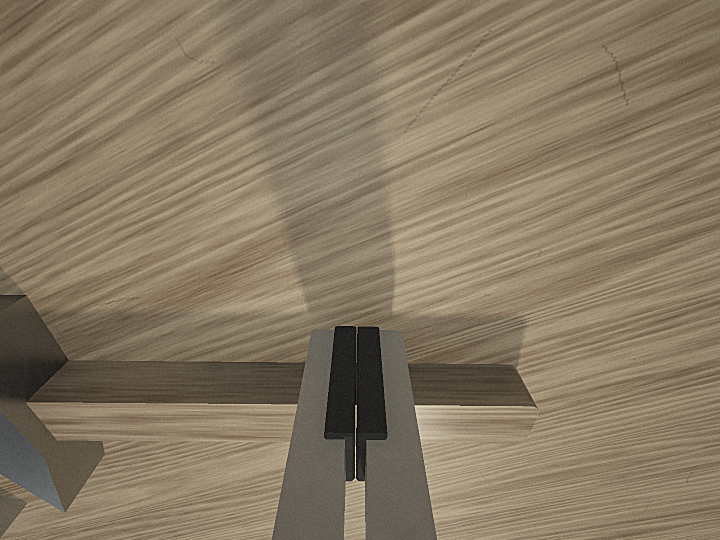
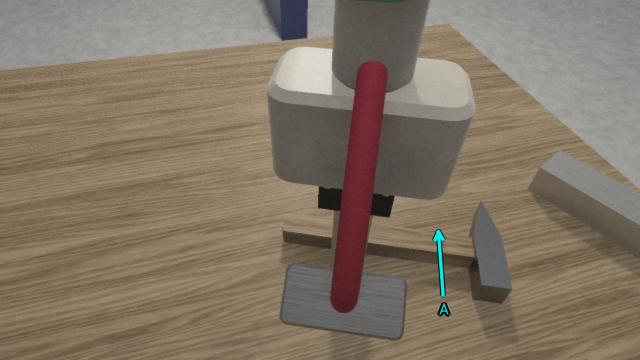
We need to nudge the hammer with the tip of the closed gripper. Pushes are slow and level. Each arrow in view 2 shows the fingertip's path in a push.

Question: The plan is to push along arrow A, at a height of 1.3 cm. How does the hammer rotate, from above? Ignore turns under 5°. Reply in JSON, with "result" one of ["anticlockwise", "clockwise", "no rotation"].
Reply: {"result": "clockwise"}
